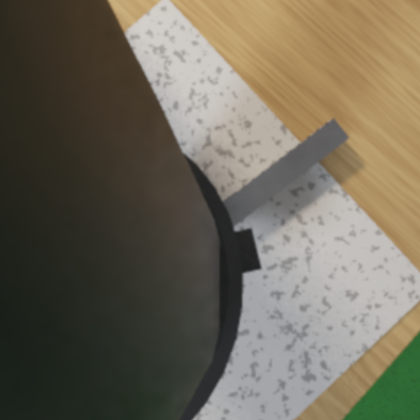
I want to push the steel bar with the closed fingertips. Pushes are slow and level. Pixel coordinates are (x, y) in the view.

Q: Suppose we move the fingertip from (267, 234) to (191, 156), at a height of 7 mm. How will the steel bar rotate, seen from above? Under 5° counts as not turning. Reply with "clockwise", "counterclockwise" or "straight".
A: clockwise
